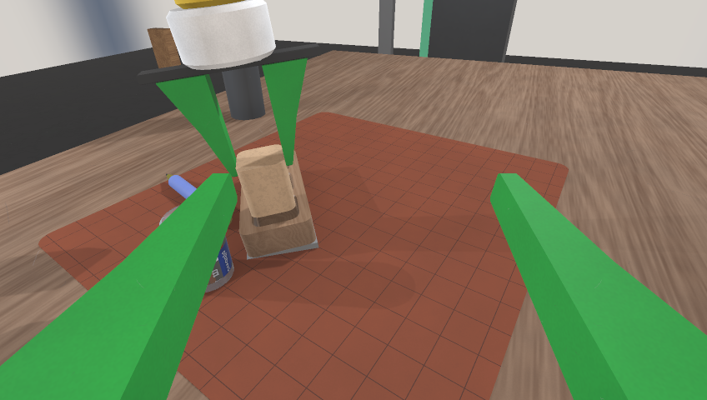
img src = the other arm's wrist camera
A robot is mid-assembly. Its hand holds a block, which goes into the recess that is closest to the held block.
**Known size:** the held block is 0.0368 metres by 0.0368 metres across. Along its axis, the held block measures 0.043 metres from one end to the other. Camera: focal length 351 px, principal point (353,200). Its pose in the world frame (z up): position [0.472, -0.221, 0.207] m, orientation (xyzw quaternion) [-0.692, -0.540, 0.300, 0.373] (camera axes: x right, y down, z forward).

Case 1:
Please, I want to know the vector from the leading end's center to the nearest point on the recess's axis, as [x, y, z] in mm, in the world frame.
[-0.2, 0.0, 0.0]
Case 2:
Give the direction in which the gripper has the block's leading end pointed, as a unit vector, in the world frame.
[0.00, 0.10, -1.00]
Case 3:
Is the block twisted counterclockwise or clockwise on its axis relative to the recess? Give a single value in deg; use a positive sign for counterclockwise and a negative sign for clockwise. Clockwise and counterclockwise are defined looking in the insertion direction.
0.0
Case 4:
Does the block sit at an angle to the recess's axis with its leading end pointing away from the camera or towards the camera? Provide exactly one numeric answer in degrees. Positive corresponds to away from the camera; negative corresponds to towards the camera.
0.0
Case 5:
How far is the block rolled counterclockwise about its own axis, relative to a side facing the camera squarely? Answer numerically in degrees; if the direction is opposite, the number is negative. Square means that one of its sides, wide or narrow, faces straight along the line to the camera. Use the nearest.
-5.5
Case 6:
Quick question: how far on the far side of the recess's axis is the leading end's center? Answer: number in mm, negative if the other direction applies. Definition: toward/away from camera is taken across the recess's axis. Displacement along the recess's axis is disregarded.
-0.2
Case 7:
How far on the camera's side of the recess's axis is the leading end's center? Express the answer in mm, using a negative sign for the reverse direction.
0.2
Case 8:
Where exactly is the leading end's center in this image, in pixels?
(272,202)
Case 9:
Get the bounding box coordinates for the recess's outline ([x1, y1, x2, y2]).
[253, 193, 298, 227]
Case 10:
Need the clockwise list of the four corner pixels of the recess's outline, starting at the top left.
(253,202), (294,193), (298,216), (253,227)
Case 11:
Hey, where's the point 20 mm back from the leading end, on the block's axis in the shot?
(267,182)
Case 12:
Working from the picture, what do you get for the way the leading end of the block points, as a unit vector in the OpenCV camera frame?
[0.11, 0.82, 0.56]
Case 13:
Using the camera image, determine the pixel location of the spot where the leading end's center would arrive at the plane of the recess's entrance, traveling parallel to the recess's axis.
(275,209)
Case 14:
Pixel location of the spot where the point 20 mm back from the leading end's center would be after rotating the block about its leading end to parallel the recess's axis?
(267,182)
